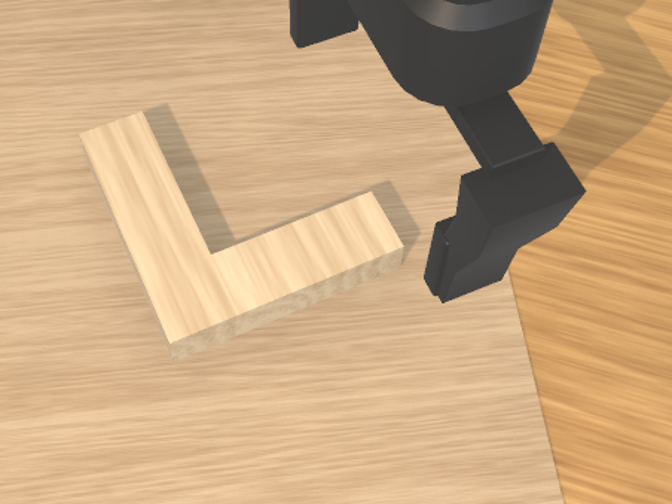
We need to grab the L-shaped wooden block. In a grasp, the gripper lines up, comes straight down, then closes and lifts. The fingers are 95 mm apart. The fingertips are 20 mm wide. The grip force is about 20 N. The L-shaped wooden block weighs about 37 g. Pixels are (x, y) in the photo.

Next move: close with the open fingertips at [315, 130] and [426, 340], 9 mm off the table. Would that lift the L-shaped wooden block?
Yes.
